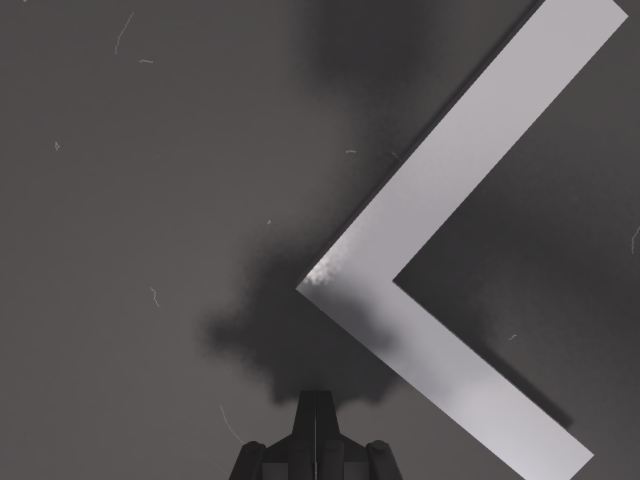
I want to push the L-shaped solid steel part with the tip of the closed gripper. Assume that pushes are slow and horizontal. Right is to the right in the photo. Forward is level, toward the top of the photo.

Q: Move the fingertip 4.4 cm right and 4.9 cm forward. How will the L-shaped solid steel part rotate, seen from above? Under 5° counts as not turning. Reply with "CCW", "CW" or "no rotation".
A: no rotation

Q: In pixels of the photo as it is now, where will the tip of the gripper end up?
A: [421, 298]

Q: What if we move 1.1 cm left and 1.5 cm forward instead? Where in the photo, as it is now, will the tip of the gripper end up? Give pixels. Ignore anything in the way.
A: [289, 377]

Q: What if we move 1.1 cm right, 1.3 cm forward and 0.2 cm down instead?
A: [341, 378]
